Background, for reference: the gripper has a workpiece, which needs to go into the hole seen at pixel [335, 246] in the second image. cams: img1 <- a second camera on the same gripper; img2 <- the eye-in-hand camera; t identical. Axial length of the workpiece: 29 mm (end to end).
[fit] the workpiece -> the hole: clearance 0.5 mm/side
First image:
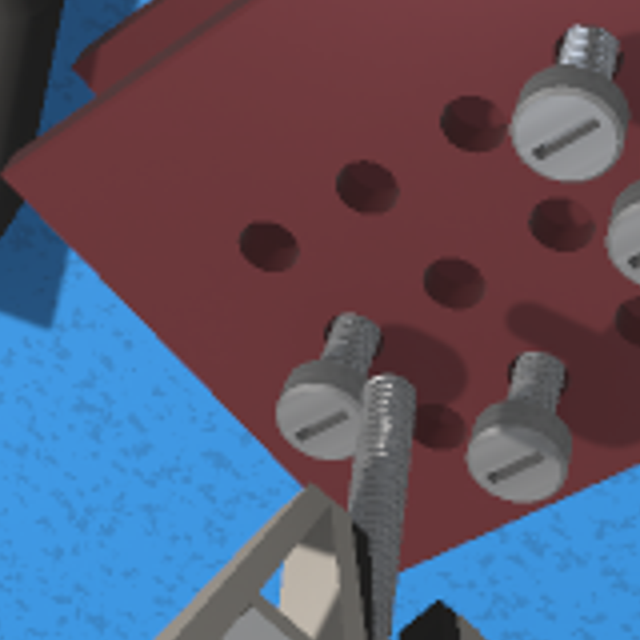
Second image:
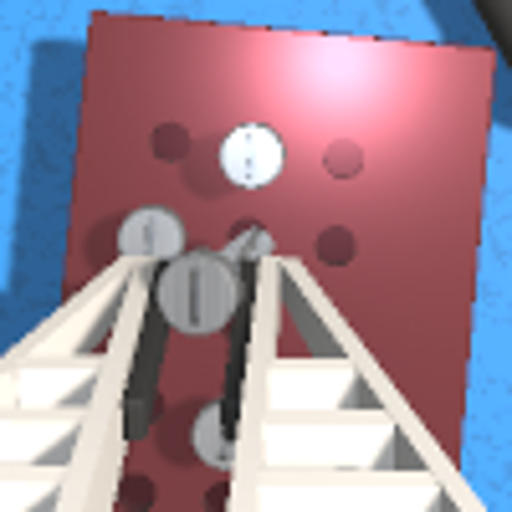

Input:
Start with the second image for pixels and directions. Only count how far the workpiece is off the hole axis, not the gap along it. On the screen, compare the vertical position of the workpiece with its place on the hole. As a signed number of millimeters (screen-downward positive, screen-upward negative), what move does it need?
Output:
+2 mm
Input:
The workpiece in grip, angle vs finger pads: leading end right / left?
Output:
Right
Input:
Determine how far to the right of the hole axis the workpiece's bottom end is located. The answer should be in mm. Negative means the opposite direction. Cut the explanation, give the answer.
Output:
-9
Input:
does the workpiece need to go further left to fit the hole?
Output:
no
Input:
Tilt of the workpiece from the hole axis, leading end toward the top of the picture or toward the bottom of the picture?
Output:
Up
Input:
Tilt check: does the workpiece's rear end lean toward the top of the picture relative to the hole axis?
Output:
No
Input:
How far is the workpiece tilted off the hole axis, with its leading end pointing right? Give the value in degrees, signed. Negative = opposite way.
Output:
8
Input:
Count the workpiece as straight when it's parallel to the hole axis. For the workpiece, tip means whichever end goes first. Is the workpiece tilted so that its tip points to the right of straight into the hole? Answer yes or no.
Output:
yes
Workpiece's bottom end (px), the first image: [390, 392]
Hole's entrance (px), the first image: [367, 188]
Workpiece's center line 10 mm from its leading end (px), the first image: [377, 493]
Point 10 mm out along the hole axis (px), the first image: [337, 263]
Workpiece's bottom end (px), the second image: [256, 245]
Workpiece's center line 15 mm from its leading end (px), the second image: [227, 269]
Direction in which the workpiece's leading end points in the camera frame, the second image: [0.16, 0.00, 0.99]
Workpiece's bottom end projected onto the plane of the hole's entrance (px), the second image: [263, 229]
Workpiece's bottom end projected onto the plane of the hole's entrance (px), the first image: [429, 274]
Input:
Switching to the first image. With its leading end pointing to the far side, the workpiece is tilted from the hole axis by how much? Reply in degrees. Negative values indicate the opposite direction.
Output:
-2
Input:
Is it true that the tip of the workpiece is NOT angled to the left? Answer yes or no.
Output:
no
